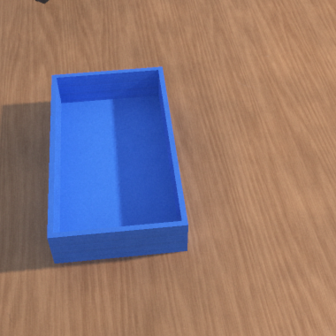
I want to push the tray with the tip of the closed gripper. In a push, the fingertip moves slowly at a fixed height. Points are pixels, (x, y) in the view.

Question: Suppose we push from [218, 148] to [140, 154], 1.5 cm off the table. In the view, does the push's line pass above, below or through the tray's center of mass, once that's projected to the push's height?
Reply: Through it

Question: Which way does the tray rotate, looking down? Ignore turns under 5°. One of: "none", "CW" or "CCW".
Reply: none
